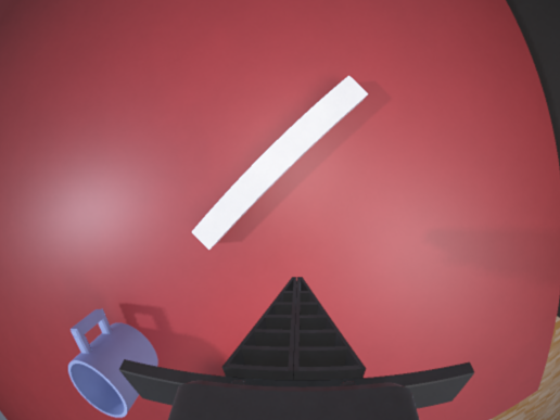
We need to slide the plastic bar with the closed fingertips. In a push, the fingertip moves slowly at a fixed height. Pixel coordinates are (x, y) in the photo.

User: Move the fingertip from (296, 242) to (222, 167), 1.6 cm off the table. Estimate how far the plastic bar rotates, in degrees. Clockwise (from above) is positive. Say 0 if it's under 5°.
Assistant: 26
